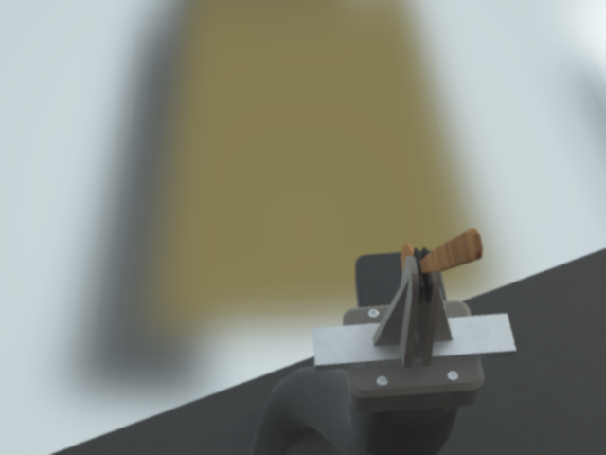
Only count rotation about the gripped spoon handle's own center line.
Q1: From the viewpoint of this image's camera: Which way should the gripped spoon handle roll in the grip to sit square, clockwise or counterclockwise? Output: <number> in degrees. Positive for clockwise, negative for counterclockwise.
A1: 6
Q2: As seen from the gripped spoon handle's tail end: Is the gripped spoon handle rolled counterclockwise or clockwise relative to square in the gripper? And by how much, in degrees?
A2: Clockwise, 6°
